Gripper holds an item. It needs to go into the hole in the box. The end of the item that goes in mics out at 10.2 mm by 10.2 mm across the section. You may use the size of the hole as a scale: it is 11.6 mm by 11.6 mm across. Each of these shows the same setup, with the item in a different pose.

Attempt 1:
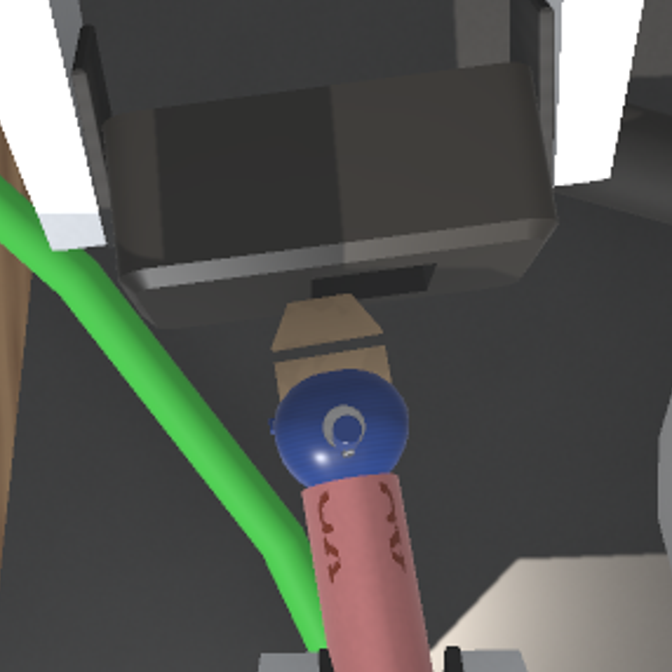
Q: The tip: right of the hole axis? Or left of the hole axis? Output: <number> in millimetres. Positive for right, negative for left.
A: -5
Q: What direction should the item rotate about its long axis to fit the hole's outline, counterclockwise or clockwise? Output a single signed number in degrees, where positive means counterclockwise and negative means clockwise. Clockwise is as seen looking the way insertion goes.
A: 0.0
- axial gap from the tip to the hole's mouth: 1 mm

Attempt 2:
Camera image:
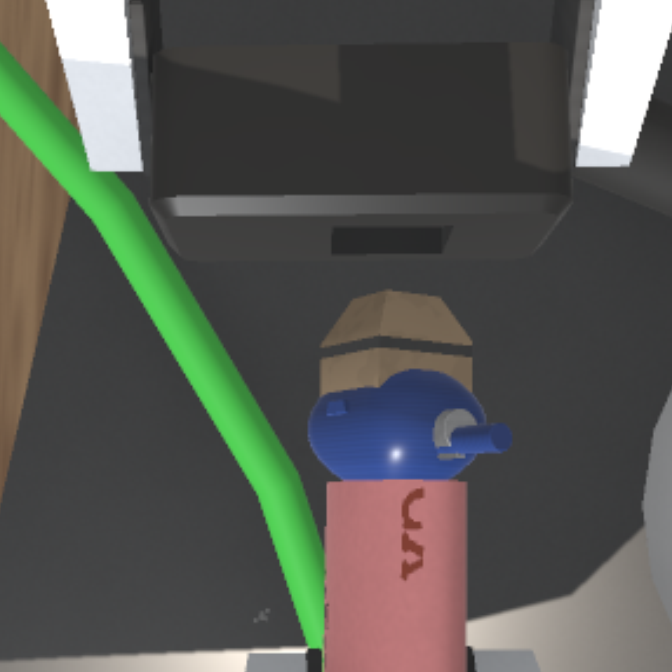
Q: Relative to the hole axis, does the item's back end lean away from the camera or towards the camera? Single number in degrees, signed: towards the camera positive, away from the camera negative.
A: -0.7
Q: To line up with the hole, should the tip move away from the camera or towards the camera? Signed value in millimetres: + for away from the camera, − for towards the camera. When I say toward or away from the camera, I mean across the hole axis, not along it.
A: +6
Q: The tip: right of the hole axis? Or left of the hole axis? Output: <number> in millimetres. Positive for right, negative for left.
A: +1
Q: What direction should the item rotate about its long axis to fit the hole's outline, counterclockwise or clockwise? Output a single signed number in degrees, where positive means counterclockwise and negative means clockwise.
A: +30.3
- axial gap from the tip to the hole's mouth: 7 mm

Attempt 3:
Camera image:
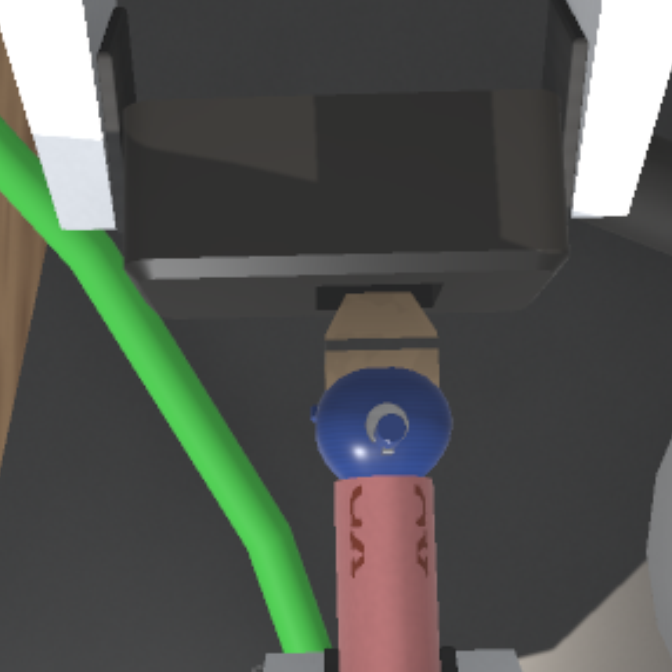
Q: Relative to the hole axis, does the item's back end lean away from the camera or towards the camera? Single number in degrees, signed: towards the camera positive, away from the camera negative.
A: 0.0
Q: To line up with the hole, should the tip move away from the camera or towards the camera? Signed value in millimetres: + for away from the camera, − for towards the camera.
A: 0
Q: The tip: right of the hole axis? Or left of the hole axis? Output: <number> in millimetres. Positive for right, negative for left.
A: 0
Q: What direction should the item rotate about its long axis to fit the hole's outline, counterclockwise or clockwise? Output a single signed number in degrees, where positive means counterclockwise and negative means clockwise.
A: 0.0
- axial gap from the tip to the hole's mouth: 0 mm

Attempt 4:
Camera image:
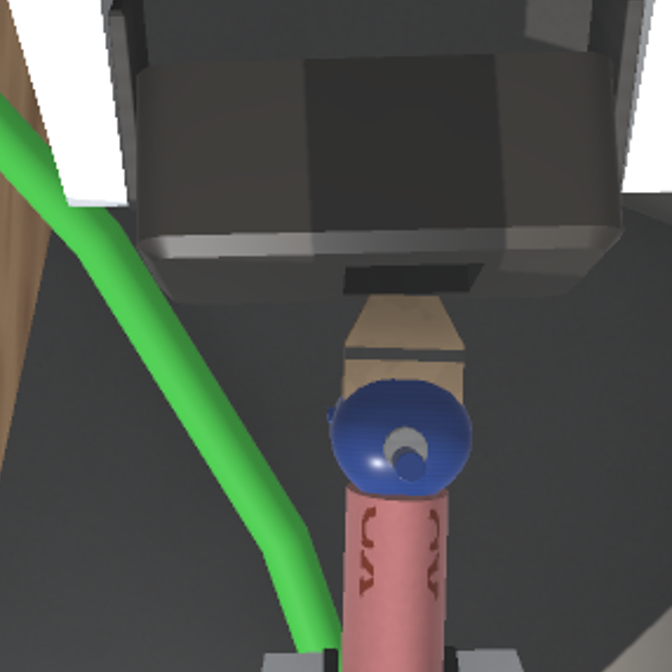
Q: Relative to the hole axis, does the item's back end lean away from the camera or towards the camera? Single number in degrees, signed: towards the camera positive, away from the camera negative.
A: -9.3
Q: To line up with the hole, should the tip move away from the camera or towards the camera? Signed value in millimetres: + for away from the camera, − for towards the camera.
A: -3
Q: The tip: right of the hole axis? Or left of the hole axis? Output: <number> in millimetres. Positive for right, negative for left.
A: -1
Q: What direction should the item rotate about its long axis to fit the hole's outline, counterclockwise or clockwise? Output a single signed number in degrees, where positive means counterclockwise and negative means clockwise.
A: 0.0
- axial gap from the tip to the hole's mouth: 1 mm

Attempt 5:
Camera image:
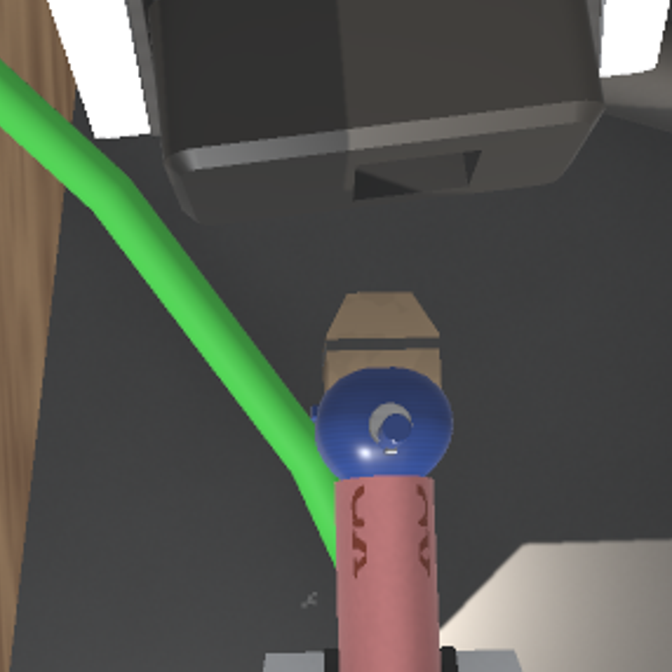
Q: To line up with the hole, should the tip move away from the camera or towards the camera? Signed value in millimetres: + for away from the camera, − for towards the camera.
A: -1
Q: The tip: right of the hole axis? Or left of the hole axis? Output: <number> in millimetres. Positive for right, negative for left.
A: -5
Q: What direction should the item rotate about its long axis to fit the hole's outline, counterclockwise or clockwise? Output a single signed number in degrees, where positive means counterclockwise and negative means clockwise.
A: +1.9
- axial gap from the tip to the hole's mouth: 11 mm

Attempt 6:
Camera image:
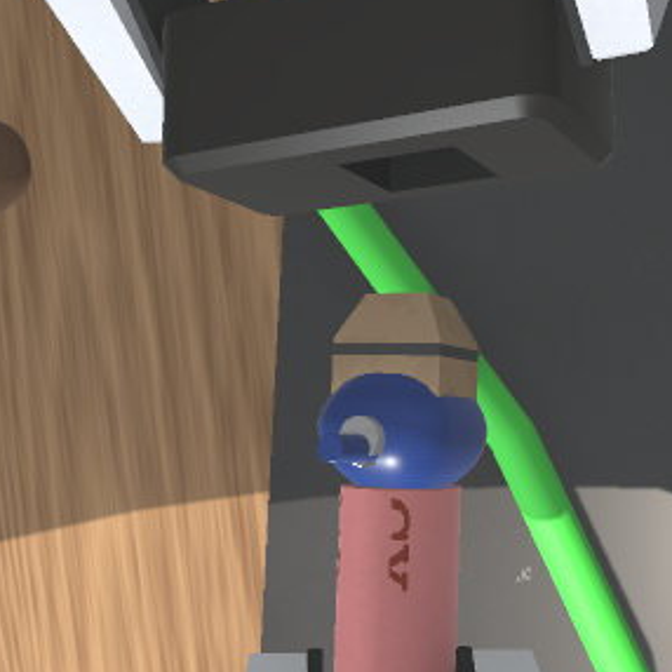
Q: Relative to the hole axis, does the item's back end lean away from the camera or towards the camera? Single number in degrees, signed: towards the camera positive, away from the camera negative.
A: -4.4
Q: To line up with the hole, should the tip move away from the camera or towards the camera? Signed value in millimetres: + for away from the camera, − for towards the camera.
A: +2
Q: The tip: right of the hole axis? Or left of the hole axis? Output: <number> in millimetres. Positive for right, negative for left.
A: -1
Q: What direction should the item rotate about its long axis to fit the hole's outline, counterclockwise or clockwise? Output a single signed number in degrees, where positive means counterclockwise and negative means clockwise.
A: +2.5
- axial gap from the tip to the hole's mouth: 12 mm

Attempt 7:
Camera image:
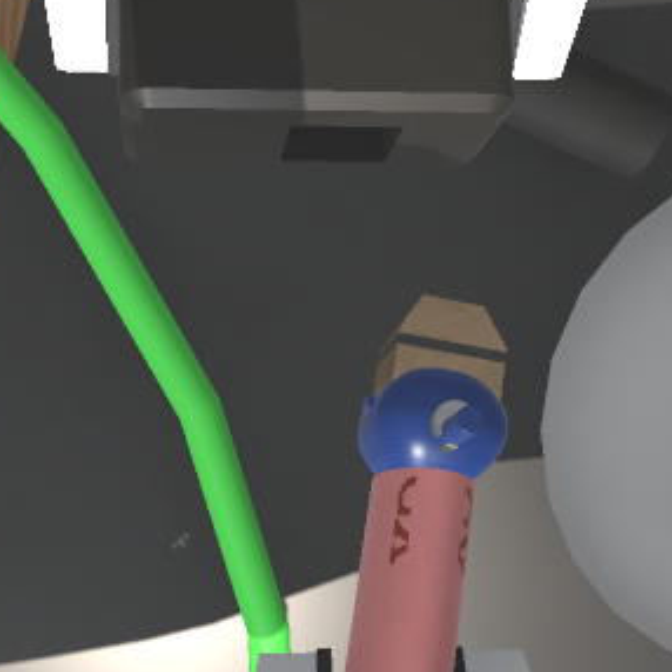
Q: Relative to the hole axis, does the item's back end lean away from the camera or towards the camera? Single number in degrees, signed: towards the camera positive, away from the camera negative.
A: +5.7
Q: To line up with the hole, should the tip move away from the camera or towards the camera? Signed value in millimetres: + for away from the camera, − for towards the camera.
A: +7
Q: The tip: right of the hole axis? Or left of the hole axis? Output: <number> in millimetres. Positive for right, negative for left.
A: +10
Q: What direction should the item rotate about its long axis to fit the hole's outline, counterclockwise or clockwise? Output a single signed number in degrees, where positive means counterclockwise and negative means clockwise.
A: +0.9
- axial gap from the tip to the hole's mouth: 19 mm

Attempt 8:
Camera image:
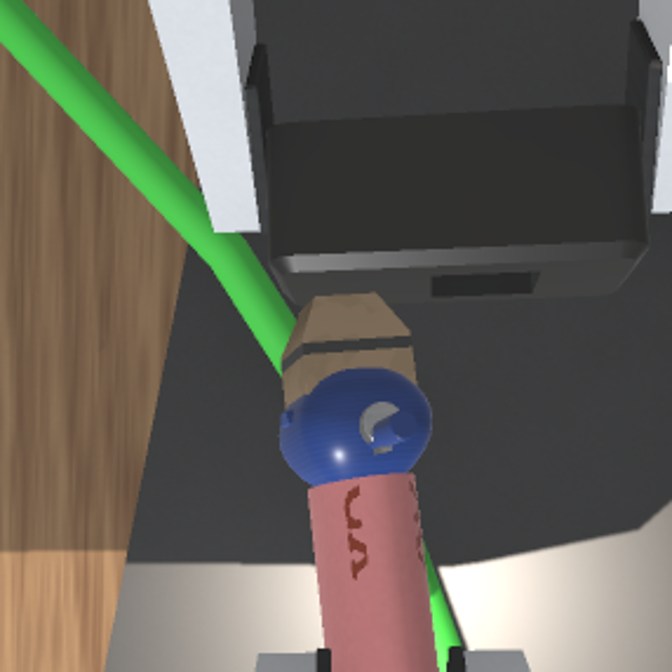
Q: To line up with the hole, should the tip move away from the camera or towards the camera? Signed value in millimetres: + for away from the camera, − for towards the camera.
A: +21
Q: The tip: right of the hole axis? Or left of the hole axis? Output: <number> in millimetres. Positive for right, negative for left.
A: -15
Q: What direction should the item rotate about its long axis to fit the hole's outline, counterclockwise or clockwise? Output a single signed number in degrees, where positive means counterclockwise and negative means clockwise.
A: +17.6
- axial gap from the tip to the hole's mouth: 5 mm
